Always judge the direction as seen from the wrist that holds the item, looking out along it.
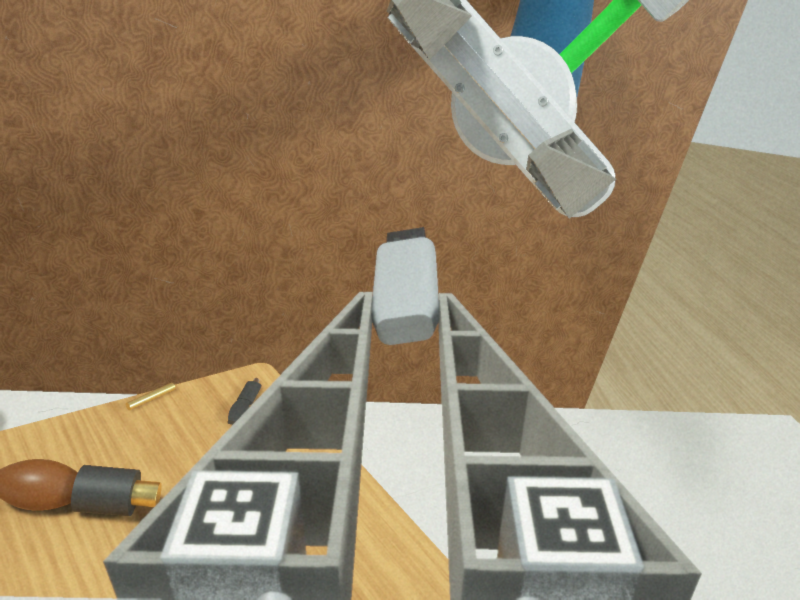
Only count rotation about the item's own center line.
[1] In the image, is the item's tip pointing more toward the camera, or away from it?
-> away
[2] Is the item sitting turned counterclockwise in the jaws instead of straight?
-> yes
